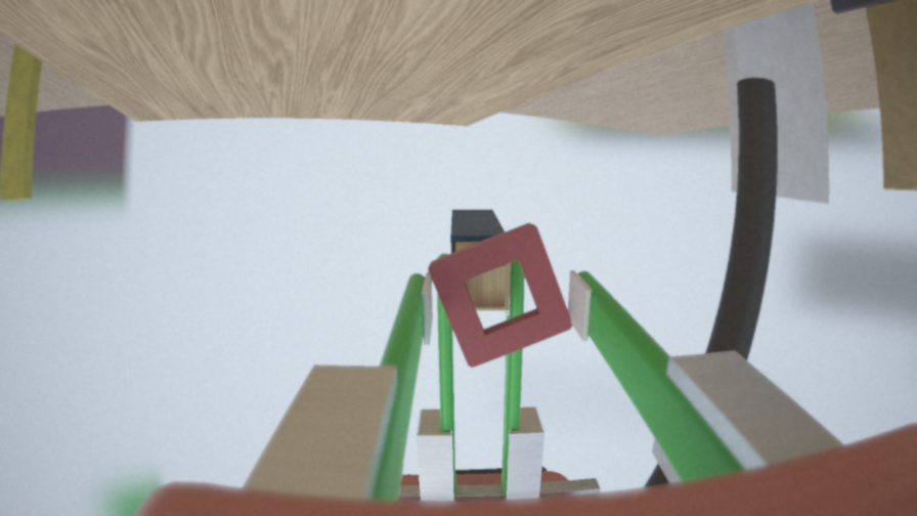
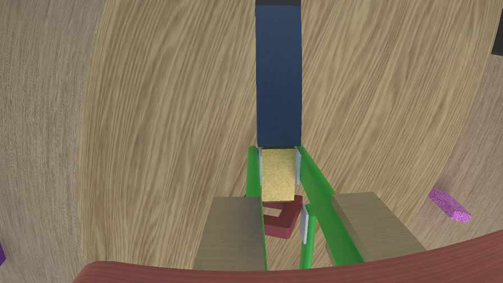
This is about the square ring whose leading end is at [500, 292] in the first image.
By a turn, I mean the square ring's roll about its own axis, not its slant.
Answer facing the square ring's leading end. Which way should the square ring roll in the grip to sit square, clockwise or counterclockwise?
Counterclockwise
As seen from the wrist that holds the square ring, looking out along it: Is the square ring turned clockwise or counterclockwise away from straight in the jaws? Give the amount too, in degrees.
Counterclockwise, 21 deg
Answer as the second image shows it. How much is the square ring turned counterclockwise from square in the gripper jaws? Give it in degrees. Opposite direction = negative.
-21
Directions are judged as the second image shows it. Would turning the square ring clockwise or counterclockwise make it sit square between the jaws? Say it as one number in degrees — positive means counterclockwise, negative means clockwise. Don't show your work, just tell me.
21
